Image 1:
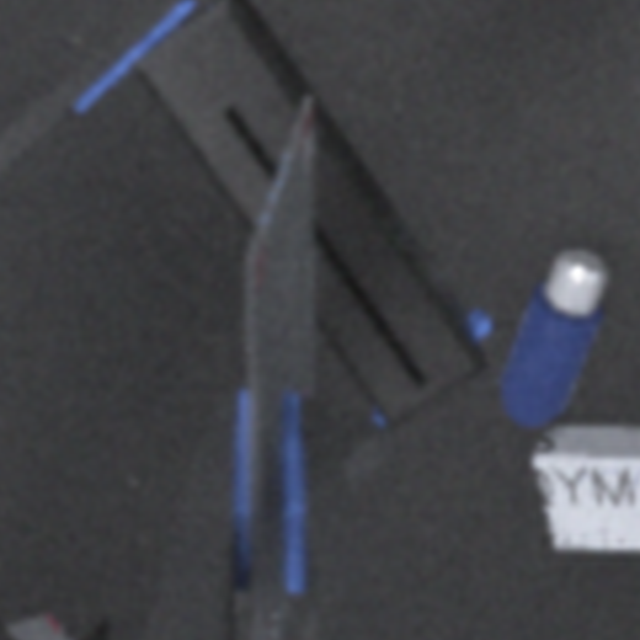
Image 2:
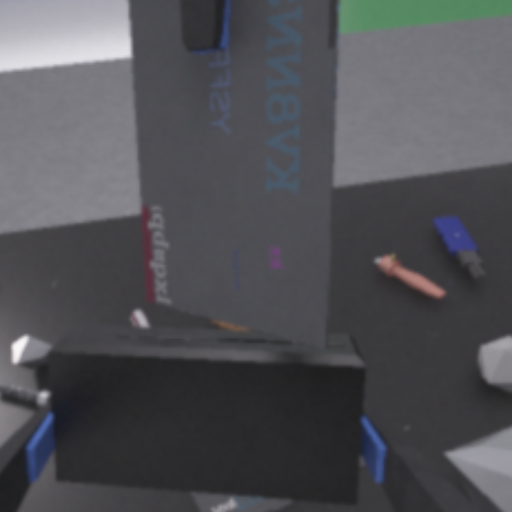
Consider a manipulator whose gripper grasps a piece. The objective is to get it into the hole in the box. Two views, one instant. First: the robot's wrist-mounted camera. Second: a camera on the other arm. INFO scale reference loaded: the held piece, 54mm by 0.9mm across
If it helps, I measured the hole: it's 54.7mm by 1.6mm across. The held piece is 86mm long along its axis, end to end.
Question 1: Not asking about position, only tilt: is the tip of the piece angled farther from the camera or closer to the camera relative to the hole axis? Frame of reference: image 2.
farther
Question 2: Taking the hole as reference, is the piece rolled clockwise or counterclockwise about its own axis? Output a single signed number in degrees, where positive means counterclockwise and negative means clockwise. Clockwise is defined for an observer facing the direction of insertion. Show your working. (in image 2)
Across its tip, its midline runs from (151, 302) to (320, 348)
Matched to the hole, that would run from (119, 320) to (335, 324)
So it's rolled about 34° clockwise
So: -34
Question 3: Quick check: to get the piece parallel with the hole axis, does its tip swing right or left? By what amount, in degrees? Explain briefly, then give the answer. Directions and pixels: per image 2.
Tip at (224, 322)
50 mm back along its center line: (219, 96)
If it were straight, that would be at (225, 98)
The difference has a component of 5.9 px left
At about 4.7 px/mm, that's 5.9 / 4.7 = 1.3 mm
Its rear end leans asin(1.3 / 50) = 1° that way, so its tip points right
So: 1 degree left
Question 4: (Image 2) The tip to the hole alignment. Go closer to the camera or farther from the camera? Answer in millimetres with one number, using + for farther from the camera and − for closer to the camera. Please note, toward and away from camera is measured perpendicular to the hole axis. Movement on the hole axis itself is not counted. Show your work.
Image 2: tip at (224, 322), hole at (227, 339)
Image 1: tip at (310, 267), hole at (327, 249)
Let g be the gap along the axis, d the offset away from image 2's camera, and s the offset to the right in image 2
s ≈ -0.7 mm
In image 2 it looks 4.1 mm out along the axis: 0.95 g + 0.3 d = 4.1
In image 1 it looks -2.8 mm across the axis (right is positive): 0.82 d + 0.57 s = -2.8
Solving: g = 5.2 mm, d = -2.9 mm
So: 2.9
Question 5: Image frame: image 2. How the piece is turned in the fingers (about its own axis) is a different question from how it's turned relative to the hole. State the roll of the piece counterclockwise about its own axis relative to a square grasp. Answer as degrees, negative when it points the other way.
0
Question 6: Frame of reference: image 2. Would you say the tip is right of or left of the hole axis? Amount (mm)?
0.7 mm left
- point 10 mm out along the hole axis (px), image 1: (328, 266)
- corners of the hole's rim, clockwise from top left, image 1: (227, 117), (235, 111), (424, 378), (416, 384)
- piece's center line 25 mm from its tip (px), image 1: (299, 321)
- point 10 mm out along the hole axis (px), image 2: (227, 299)
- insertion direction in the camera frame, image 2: [0.00, 0.98, 0.21]
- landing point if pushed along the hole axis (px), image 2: (224, 343)
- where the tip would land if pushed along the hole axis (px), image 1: (310, 258)
